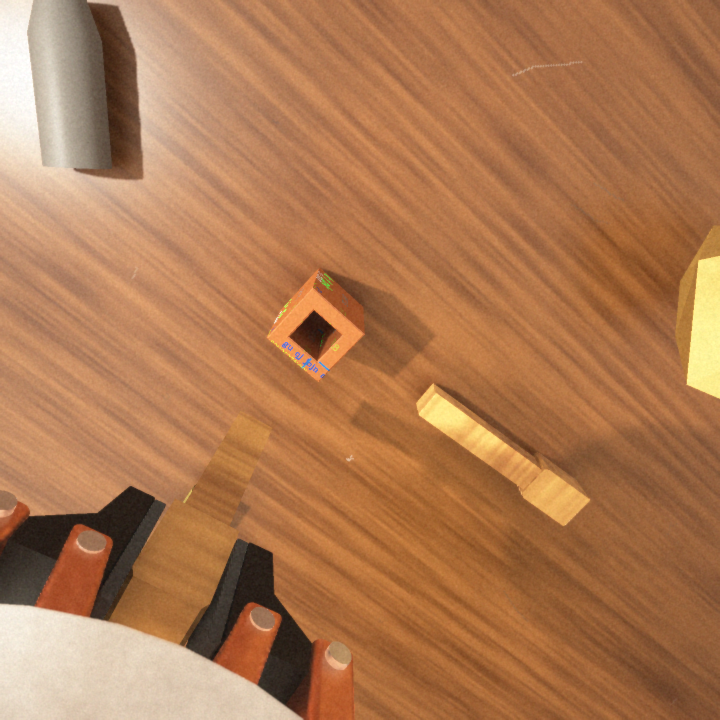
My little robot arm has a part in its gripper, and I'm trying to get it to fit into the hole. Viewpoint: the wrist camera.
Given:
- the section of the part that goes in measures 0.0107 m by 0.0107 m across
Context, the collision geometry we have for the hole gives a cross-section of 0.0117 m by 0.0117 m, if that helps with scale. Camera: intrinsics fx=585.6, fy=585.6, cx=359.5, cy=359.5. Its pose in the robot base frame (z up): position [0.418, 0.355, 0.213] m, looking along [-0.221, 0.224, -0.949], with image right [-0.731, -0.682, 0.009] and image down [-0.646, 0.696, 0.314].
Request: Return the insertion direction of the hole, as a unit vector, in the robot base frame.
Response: [0.00, 0.00, -1.00]
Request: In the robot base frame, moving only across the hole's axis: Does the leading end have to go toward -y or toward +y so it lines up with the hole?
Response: -y
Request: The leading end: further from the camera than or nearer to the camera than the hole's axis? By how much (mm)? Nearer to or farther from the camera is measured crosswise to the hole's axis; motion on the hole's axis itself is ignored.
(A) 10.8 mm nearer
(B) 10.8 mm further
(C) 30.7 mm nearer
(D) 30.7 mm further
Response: D
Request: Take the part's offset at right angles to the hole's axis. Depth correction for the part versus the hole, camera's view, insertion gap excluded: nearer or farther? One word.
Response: nearer
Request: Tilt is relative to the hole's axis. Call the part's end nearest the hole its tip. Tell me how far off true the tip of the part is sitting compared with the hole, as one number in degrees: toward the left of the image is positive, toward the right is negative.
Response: -3°
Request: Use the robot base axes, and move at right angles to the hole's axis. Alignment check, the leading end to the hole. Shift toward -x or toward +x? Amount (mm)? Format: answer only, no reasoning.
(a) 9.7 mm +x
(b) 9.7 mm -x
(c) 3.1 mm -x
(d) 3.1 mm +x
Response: d
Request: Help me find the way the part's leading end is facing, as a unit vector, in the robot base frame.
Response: [-0.04, -0.03, -1.00]
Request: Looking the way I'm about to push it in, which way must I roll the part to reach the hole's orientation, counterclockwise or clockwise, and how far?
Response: Clockwise, 13°.
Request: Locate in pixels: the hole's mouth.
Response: (315, 336)
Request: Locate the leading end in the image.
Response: (248, 432)
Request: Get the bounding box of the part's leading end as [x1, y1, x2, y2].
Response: [225, 410, 272, 455]
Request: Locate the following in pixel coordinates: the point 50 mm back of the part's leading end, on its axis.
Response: (197, 530)
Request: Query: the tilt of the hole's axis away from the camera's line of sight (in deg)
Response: 16°
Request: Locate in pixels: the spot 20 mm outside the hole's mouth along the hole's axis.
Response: (311, 356)
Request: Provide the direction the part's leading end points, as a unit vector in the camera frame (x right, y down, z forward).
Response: [0.04, -0.31, 0.95]
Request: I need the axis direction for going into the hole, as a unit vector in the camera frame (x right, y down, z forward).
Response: [-0.01, -0.31, 0.95]
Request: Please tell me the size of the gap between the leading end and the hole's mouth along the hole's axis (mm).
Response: 15.3 mm
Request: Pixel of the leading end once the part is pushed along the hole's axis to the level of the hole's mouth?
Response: (256, 412)
